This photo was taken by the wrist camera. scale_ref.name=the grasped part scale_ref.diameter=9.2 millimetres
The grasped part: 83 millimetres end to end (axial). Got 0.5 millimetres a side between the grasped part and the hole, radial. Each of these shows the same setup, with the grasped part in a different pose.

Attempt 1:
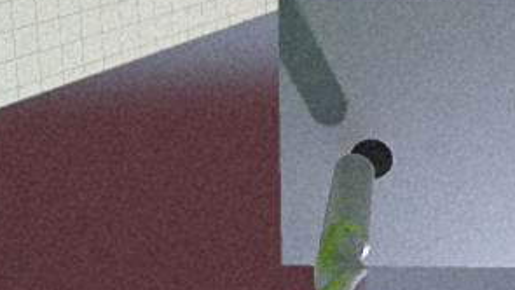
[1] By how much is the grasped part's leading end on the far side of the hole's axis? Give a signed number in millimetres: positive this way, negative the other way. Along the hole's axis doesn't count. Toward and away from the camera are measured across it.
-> -0.4
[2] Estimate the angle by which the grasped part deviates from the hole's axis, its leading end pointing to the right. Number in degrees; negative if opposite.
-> 3.3
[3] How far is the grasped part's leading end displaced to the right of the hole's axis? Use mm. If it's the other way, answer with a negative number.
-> -3.9
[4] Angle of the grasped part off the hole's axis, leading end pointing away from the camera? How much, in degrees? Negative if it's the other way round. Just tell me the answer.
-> 2.5
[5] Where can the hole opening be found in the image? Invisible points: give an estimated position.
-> [371, 159]
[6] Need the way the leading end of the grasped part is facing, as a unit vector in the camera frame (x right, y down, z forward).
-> [0.08, -0.19, 0.98]

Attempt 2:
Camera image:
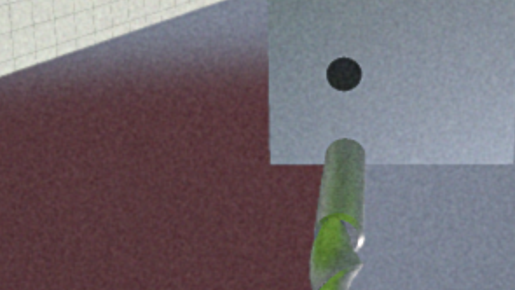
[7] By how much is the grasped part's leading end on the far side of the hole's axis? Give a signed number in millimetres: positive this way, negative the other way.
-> 2.4
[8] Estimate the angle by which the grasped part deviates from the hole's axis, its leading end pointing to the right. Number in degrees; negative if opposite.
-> 3.0
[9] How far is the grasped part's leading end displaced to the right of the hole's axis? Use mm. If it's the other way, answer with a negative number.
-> -0.6
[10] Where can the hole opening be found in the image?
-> [344, 74]
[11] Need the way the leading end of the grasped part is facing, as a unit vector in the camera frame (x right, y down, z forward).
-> [0.05, -0.25, 0.97]

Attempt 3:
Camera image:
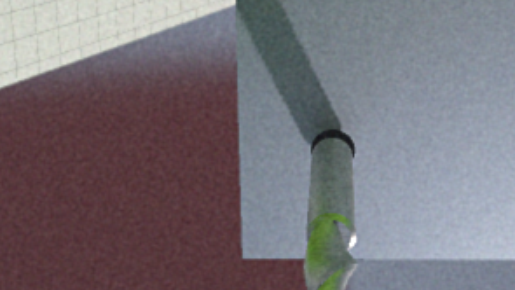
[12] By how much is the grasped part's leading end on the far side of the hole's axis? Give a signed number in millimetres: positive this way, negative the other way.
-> 0.1
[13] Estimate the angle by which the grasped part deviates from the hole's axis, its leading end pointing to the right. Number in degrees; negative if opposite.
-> 0.2
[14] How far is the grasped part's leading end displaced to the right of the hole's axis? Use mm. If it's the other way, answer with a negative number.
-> -0.2
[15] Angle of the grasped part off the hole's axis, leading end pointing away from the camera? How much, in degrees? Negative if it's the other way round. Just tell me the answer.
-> -0.1
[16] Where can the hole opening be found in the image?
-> [332, 150]
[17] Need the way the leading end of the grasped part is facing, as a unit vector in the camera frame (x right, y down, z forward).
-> [0.01, -0.25, 0.97]

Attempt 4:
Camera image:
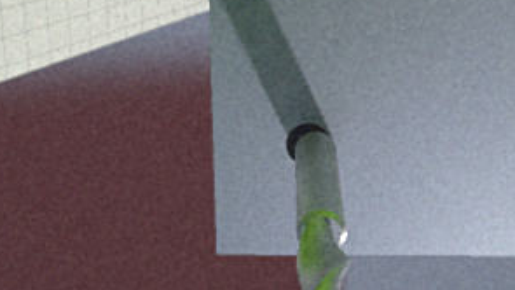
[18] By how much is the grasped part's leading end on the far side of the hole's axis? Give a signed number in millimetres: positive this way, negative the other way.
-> 0.9
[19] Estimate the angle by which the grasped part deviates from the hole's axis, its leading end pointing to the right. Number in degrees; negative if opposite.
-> -2.7
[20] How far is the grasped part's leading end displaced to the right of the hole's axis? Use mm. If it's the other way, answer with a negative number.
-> 1.7
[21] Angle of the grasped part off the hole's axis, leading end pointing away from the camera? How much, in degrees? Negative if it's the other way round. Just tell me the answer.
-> -1.3
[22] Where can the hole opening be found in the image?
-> [308, 144]
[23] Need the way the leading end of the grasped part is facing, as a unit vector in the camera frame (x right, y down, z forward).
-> [-0.05, -0.27, 0.96]

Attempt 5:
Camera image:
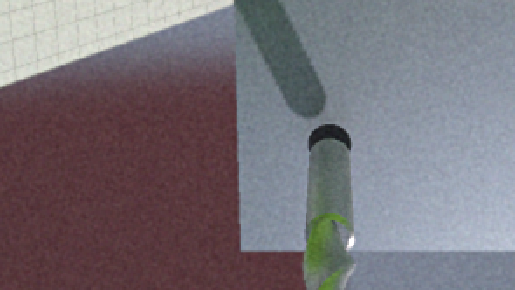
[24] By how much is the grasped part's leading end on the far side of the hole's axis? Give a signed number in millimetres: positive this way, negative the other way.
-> 0.0
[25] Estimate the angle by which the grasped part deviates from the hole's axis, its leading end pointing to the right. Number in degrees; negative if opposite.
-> 0.0
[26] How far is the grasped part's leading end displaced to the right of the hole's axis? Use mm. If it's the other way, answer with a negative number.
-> 0.0
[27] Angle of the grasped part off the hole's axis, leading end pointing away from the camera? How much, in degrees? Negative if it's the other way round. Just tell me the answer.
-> 0.0
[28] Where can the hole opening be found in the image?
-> [329, 144]
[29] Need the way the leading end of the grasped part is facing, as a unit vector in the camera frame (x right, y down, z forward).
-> [0.00, -0.25, 0.97]

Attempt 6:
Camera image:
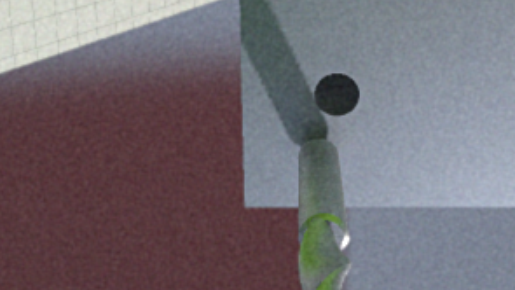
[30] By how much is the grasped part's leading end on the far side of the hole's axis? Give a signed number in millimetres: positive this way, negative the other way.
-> 13.6
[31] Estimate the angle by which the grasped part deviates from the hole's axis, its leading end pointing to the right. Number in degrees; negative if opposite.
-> -2.1
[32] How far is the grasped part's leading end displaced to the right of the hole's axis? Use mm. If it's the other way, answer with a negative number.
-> -4.0
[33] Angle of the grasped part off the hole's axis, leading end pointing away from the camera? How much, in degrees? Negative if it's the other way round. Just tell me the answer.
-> 0.0
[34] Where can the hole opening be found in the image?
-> [336, 94]
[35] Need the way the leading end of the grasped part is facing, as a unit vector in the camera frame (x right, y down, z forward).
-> [-0.04, -0.25, 0.97]

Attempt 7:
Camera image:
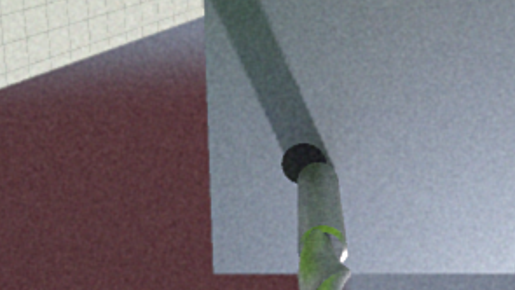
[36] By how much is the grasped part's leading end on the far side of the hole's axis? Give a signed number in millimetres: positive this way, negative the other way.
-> 3.6
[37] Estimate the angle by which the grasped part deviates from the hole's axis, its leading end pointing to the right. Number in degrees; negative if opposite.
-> -1.9
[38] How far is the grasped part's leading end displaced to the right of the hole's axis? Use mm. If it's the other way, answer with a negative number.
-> 3.4
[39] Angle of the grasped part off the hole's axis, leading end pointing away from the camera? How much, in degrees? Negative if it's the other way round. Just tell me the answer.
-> 5.2
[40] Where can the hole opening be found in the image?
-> [303, 164]
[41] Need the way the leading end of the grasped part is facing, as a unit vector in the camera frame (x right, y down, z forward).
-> [-0.04, -0.16, 0.99]

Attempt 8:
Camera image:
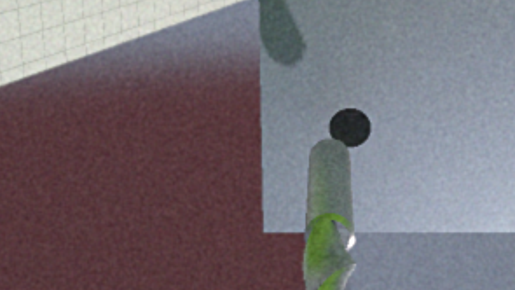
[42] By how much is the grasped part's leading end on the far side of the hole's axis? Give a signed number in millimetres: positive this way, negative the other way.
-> 1.2
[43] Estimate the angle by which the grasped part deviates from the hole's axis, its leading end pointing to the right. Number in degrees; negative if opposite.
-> 0.0
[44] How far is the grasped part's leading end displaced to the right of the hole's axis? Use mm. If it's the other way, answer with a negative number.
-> -4.9
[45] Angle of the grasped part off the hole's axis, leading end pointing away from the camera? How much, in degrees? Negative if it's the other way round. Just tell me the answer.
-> 0.0
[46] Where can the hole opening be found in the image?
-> [350, 127]
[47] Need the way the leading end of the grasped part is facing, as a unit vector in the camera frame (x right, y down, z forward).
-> [0.00, -0.25, 0.97]
